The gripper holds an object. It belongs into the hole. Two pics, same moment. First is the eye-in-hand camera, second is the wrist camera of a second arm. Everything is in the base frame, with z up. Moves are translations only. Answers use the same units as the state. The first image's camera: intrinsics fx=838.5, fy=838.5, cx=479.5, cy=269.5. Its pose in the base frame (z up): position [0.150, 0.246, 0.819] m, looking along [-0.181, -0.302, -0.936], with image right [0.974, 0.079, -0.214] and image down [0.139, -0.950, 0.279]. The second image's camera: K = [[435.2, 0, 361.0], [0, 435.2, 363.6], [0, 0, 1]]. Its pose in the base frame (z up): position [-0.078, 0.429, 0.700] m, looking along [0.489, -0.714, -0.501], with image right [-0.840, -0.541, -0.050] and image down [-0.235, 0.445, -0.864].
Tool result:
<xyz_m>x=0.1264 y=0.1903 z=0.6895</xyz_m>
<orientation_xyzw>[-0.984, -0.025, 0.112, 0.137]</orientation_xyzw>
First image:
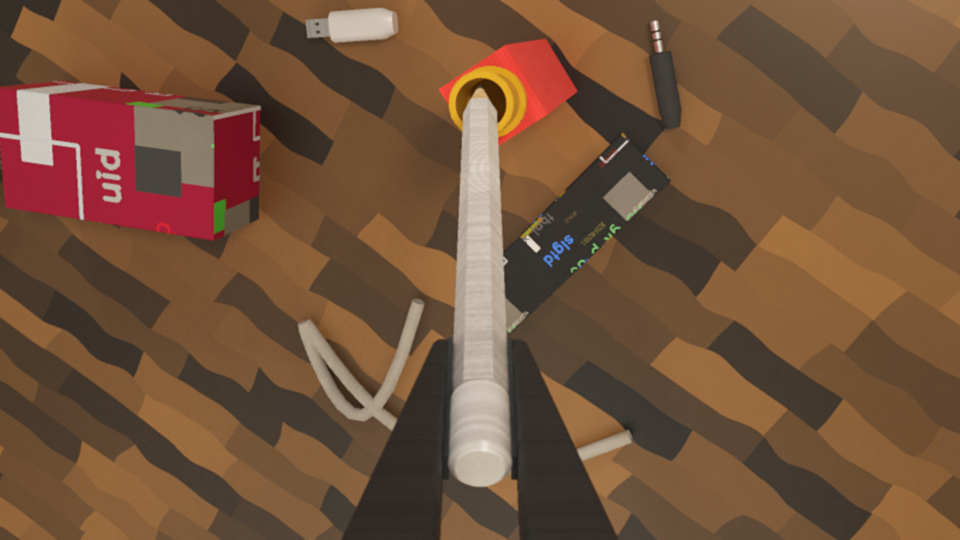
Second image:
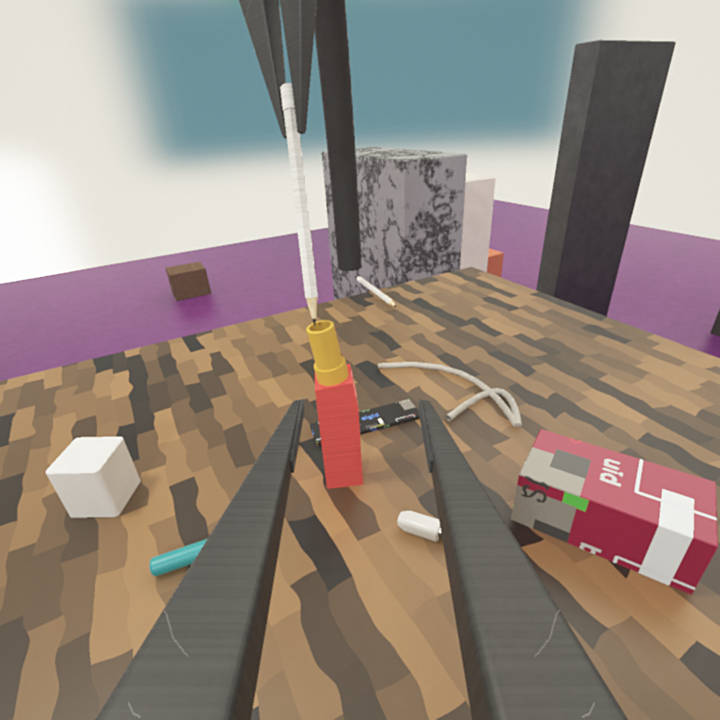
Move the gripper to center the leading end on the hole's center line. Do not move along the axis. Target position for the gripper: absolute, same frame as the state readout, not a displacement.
x=0.1268 y=0.1853 z=0.6899
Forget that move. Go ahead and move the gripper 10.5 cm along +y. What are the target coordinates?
x=0.1264 y=0.2953 z=0.6895
